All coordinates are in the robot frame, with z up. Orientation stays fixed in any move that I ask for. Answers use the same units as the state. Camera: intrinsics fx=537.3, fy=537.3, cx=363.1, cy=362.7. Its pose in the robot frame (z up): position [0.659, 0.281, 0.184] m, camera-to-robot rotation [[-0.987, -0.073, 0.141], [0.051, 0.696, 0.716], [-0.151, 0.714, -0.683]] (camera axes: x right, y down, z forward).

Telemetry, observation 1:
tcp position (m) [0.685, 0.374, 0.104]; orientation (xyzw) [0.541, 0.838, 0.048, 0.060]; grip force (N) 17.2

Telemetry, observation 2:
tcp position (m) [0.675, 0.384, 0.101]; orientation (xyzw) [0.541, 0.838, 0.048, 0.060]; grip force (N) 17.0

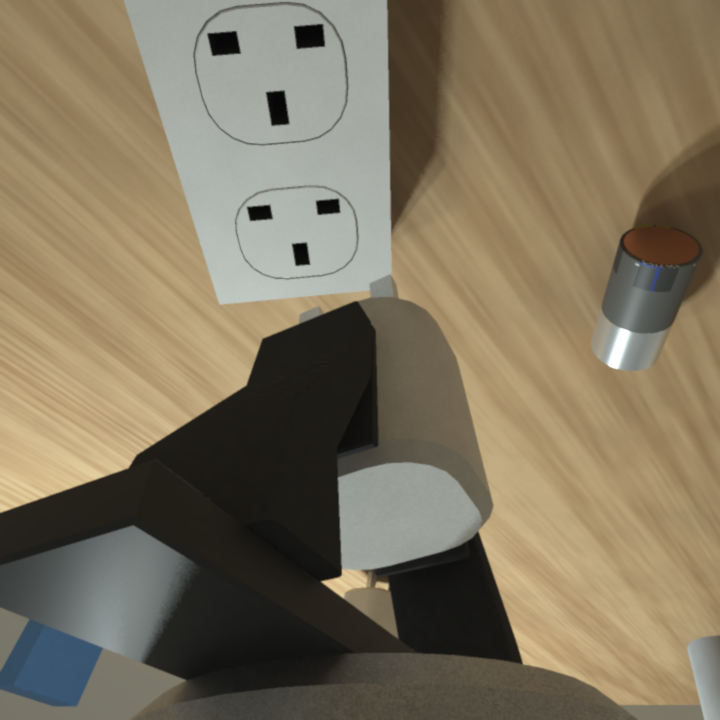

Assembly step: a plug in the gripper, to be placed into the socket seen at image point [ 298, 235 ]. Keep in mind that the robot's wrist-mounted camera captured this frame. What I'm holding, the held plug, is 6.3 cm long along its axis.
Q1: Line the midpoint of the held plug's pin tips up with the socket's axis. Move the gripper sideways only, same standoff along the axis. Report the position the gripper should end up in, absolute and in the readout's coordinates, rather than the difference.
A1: [0.692, 0.379, 0.105]

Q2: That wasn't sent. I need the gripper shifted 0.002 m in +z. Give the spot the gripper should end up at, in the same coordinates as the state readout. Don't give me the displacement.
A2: [0.675, 0.384, 0.103]
